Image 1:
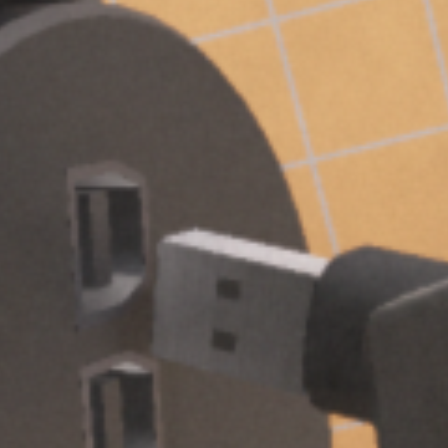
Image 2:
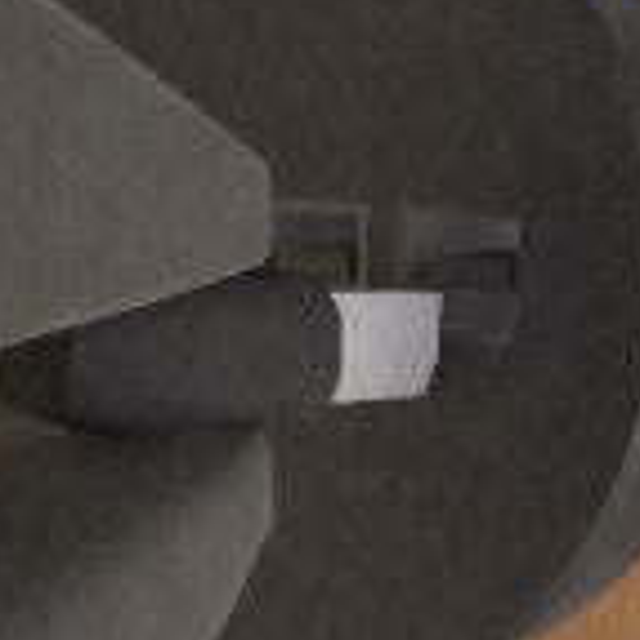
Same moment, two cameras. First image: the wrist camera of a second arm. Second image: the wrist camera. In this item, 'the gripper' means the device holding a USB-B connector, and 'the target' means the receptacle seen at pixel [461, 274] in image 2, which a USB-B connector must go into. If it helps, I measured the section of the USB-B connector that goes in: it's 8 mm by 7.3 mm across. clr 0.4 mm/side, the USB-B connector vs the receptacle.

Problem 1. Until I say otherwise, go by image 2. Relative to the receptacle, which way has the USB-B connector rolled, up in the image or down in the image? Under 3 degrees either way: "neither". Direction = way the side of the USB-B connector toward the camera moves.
neither
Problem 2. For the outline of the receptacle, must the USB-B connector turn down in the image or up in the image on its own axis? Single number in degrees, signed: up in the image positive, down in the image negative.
0
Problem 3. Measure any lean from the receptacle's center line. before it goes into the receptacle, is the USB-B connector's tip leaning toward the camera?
yes
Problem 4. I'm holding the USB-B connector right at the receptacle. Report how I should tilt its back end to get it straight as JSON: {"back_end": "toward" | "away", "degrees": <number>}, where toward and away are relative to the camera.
{"back_end": "toward", "degrees": 9}
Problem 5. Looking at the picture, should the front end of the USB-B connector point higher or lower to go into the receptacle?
higher
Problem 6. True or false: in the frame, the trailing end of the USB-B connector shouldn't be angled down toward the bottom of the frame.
False
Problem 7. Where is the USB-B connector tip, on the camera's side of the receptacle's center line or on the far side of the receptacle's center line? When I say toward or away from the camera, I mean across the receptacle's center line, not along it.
Far side
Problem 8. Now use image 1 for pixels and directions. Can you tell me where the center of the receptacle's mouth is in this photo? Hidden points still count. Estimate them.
(111, 239)
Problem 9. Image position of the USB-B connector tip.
(181, 287)
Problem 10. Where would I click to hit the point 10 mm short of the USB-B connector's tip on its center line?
(310, 318)
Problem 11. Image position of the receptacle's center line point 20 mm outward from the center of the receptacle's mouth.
(393, 243)
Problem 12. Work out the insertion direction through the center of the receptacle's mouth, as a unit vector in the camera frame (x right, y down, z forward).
[-0.88, -0.02, 0.47]
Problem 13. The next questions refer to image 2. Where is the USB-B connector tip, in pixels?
(395, 341)
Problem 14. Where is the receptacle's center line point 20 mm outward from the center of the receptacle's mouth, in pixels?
(320, 292)
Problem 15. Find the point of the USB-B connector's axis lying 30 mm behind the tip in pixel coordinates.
(84, 352)
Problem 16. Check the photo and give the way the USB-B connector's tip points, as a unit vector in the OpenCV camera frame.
[0.62, 0.08, 0.78]
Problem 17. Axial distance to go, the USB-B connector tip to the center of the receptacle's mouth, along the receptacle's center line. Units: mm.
2.4 mm
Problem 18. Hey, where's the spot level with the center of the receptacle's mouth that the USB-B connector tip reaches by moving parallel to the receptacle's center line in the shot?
(411, 338)
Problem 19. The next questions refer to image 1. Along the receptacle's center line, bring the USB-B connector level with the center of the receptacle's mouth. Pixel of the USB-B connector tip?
(151, 286)
